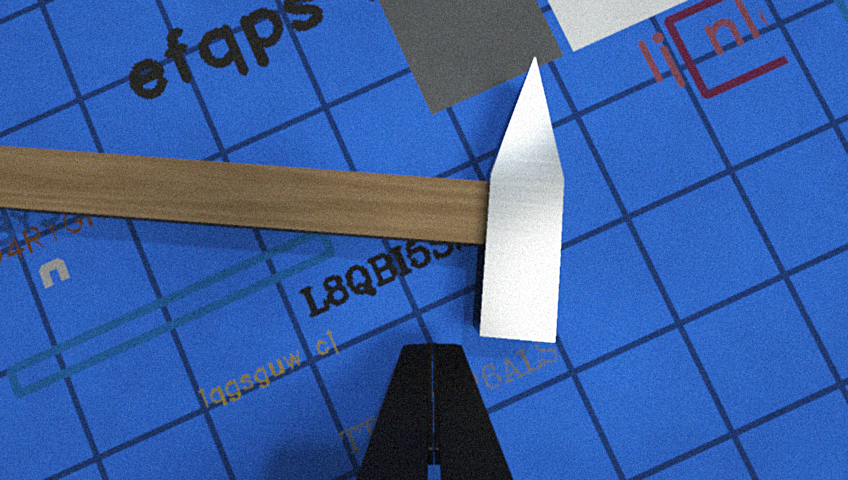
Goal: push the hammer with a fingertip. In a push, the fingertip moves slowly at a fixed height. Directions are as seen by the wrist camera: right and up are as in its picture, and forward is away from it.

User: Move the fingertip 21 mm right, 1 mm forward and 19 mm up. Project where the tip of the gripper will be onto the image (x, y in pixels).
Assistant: [496, 293]

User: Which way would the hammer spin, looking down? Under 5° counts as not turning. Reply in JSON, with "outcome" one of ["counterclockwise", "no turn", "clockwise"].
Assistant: {"outcome": "counterclockwise"}

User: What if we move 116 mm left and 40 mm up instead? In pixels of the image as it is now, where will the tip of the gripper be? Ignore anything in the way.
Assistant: [83, 229]

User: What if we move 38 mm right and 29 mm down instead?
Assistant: [545, 438]

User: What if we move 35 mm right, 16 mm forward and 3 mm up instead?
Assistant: [526, 330]

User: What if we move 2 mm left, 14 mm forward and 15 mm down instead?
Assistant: [427, 382]

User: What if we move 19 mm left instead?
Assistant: [374, 350]
